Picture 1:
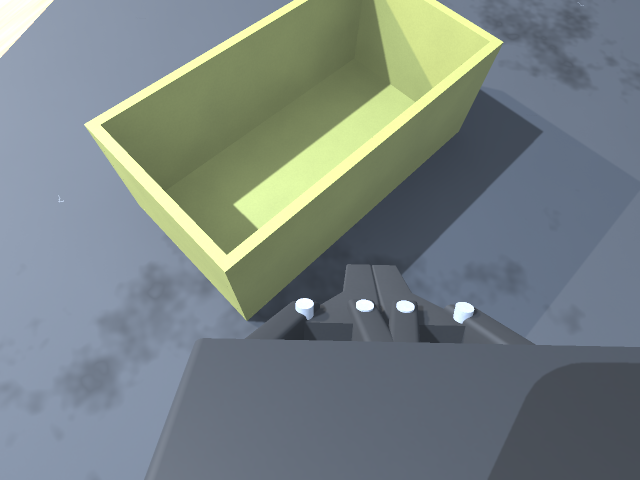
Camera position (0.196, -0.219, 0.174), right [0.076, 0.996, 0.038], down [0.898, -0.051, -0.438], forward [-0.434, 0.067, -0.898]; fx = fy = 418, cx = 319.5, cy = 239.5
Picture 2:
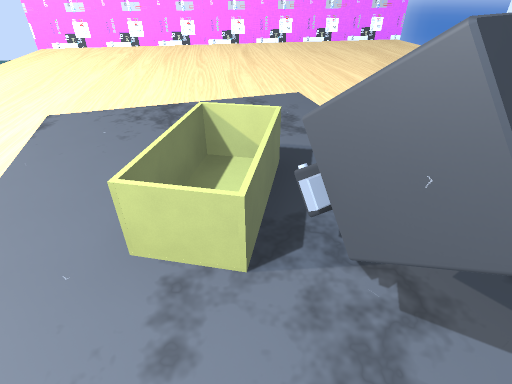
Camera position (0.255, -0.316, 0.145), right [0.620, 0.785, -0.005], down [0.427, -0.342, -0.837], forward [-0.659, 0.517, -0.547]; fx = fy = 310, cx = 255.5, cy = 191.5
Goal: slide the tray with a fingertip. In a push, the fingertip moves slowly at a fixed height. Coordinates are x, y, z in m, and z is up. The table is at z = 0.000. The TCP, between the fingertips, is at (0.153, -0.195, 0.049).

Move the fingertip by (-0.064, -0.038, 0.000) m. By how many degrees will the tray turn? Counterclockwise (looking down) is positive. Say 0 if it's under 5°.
-28
